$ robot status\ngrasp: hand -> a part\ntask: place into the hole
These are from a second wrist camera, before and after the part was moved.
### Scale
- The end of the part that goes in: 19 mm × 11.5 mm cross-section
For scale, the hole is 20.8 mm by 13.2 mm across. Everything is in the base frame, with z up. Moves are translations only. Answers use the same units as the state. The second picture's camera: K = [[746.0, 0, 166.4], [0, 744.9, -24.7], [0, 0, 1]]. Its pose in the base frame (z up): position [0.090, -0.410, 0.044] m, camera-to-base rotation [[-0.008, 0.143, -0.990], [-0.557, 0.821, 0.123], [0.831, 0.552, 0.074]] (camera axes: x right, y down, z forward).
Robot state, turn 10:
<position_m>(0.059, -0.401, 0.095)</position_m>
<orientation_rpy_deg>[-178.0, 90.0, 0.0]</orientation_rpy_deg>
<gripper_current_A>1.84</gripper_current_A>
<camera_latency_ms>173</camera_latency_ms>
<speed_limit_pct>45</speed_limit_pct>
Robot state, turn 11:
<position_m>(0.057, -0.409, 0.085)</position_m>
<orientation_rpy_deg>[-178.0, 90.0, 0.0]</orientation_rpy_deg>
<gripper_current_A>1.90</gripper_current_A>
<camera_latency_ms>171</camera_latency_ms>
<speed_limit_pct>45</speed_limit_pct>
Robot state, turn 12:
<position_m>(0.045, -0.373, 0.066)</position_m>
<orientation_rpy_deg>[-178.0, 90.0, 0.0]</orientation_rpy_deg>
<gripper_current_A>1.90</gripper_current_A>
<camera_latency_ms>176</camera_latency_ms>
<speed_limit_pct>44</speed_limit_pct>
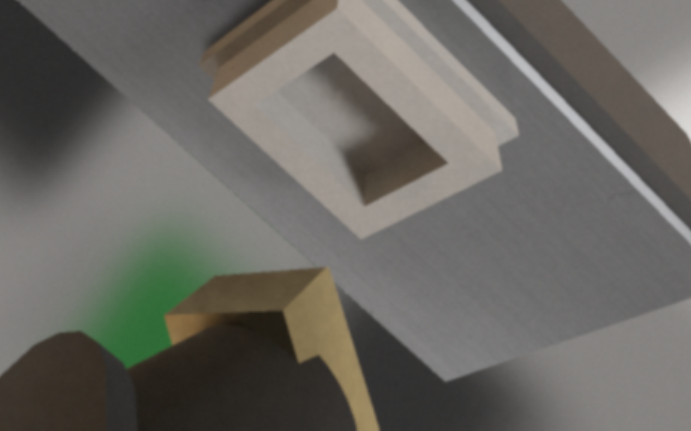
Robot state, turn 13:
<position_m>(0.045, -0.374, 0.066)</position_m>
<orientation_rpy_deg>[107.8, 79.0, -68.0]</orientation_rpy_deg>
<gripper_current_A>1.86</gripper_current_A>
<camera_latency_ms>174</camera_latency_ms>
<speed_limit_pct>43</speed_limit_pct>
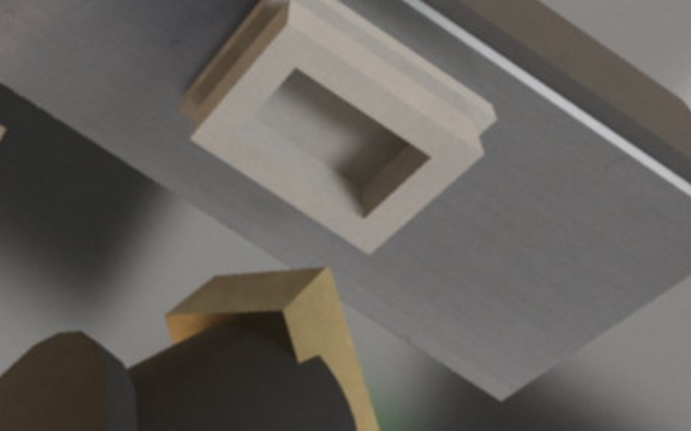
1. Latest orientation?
[107.8, 79.0, -68.0]

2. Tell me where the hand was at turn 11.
(0.057, -0.409, 0.085)
